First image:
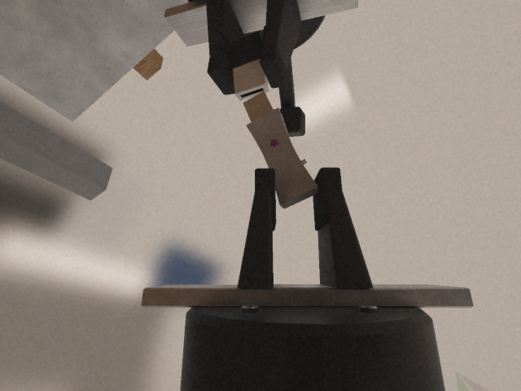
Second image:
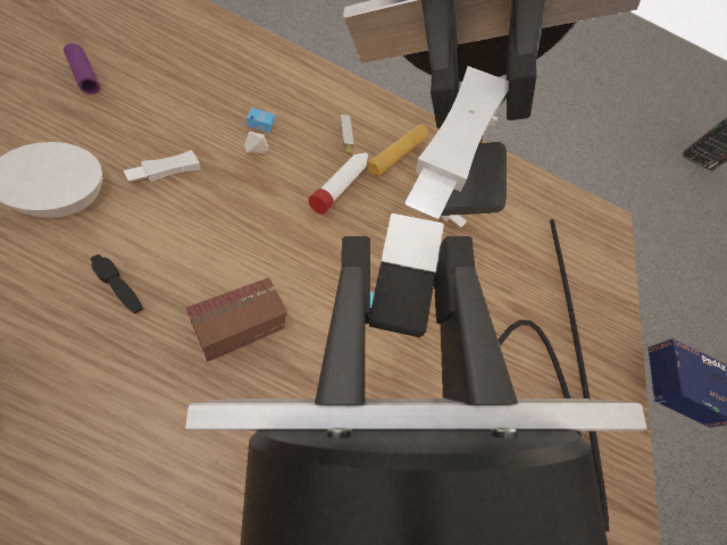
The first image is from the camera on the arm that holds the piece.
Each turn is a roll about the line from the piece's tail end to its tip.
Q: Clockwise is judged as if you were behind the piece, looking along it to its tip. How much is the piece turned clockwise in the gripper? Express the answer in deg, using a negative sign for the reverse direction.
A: -18

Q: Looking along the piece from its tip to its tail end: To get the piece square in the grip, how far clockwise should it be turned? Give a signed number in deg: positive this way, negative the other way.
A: -18

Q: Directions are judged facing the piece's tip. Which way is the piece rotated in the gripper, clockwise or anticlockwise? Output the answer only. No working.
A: Clockwise

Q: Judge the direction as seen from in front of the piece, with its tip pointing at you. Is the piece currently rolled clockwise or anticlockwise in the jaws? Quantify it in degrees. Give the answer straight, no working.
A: 18° clockwise
